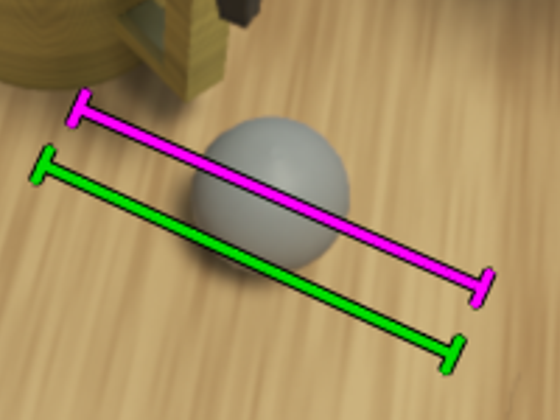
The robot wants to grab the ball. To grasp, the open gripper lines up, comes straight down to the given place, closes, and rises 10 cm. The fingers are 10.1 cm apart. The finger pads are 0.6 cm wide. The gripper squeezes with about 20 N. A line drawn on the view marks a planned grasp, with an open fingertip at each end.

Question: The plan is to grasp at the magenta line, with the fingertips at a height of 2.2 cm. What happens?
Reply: It's held firmly, and lifts cleanly.
